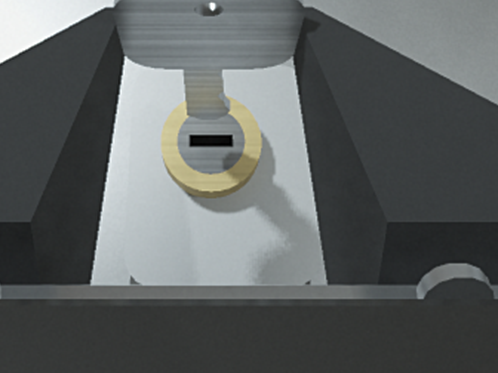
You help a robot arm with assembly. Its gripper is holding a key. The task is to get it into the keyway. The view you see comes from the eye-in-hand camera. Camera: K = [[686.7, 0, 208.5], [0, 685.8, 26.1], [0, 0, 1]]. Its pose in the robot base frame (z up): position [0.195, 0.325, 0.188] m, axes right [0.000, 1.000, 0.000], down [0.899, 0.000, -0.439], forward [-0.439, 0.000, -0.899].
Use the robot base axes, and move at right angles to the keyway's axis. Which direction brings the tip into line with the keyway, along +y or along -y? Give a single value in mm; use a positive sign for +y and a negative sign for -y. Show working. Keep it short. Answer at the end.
Move right ≈ 0.5 mm, along [0.01, 1.00, 0.00]
Move to the far side ≈ -2.0 mm, along [-1.00, 0.01, 0.00]
y: 0.5 × 1.0 + -2.0 × 0.01 = 0.5 mm
Final answer: 0.5

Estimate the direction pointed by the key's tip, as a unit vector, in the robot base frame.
[0.00, 0.00, -1.00]

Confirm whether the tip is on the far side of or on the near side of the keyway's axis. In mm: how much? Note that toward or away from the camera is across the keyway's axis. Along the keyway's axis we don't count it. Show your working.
Tip at (208, 115), keyway at (211, 140)
Gap along the axis ≈ 11.3 mm
Pushed straight in, it lands at (208, 131)
Its miss has a component of 8.7 px to the far side
Scale that way ≈ 4.44 px/mm
Offset = 8.7 / 4.44 = 2.0 mm
Final answer: 2.0 mm to the far side

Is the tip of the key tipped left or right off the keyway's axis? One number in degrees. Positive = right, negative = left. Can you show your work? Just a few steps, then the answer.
Tip at (208, 115)
30 mm back along its center line: (208, 56)
If it were straight, that would be at (208, 56)
The difference has a component of 0.0 px left
At about 6.08 px/mm, that's 0.0 / 6.08 = 0.0 mm
Its rear end leans asin(0.0 / 30) = 0° that way
Final answer: 0

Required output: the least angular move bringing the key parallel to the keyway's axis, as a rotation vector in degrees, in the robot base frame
[0, 0, 0]
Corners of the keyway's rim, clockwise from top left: (189, 134), (232, 134), (233, 147), (188, 147)
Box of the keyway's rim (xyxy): [188, 134, 233, 147]
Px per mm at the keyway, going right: 4.6
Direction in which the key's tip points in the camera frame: [0.00, 0.44, 0.90]
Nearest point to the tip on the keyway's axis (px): (211, 124)
